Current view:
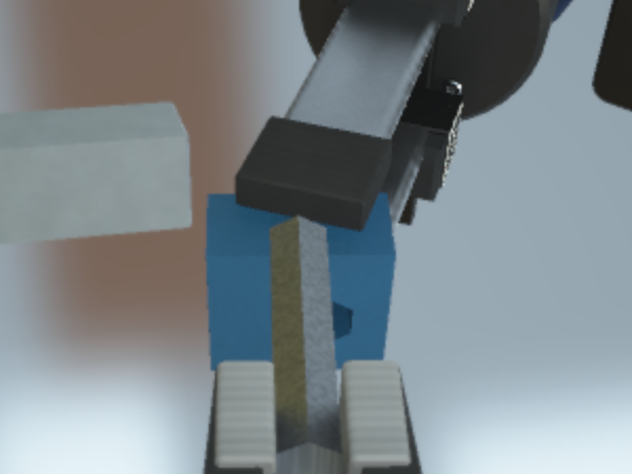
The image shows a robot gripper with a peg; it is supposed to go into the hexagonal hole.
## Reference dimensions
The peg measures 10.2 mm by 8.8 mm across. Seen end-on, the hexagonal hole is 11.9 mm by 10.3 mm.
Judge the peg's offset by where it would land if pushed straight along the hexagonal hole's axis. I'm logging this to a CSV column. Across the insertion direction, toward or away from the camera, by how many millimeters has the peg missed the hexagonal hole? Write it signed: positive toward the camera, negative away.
24.9
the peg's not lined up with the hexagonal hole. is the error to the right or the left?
to the left
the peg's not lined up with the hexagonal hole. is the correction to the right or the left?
to the right
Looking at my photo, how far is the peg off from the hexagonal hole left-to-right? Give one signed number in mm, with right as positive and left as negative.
-3.3 mm
